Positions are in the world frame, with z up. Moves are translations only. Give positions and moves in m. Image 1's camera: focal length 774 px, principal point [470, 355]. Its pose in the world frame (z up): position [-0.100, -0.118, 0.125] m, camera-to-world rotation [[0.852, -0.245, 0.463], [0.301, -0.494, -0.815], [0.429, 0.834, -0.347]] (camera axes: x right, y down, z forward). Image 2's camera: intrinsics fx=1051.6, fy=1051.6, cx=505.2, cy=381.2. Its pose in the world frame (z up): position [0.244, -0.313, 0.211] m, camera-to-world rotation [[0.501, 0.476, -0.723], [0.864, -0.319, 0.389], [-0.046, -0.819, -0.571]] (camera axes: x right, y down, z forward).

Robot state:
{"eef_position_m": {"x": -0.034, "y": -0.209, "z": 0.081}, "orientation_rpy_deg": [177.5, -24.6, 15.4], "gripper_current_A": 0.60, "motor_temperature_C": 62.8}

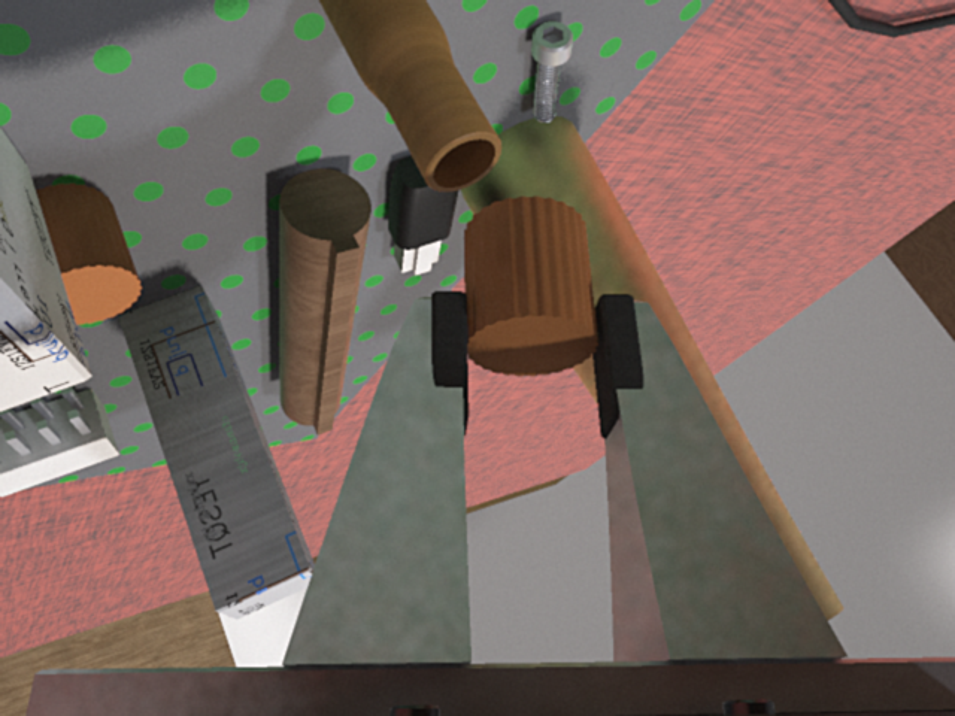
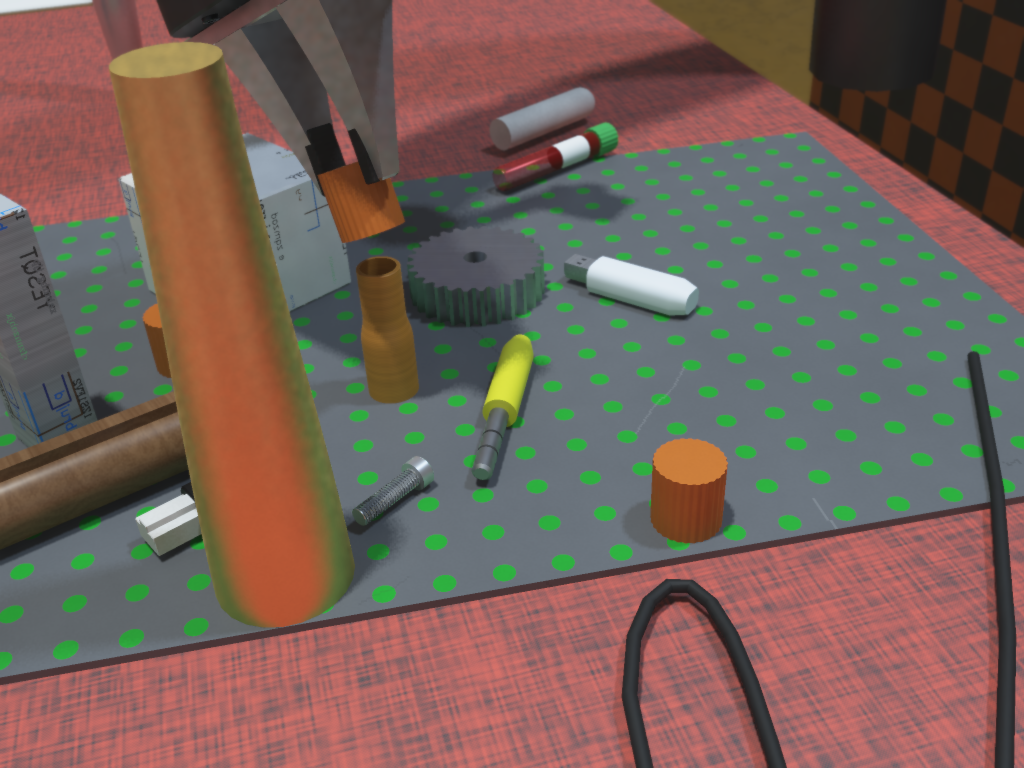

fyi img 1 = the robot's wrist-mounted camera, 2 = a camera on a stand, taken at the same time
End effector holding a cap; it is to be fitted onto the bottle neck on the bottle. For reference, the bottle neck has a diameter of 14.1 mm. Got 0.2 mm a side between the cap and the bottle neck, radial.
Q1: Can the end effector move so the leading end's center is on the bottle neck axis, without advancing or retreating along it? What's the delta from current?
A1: {"x": -0.005, "y": 0.002, "z": 0.000}

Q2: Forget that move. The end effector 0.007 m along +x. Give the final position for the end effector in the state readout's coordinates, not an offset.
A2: {"x": -0.027, "y": -0.209, "z": 0.081}
